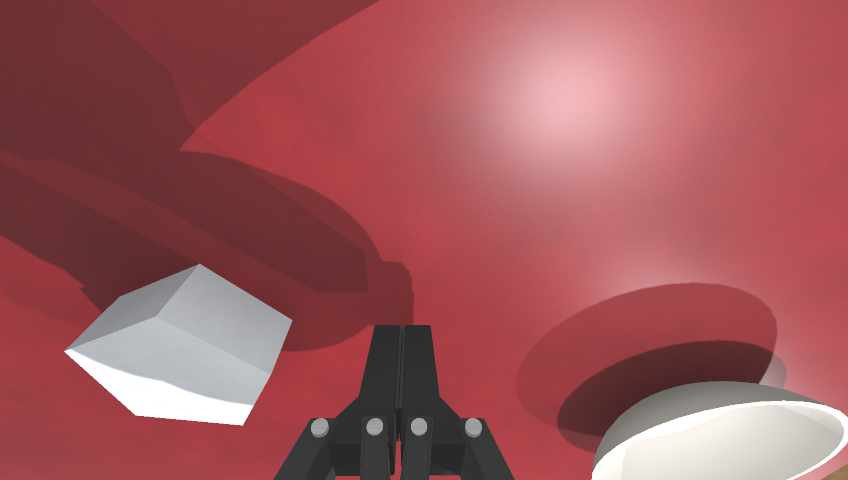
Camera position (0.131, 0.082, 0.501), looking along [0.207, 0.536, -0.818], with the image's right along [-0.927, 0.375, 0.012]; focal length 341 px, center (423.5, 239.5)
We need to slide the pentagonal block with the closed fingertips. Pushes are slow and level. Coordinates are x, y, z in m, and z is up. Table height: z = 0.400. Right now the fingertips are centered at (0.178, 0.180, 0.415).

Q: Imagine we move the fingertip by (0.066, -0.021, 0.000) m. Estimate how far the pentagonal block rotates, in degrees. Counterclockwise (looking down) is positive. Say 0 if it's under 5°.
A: 0

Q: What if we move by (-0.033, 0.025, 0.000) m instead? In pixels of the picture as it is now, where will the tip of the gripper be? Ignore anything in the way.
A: (501, 359)

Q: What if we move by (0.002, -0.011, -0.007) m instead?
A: (387, 313)

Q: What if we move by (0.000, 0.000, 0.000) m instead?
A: (402, 343)
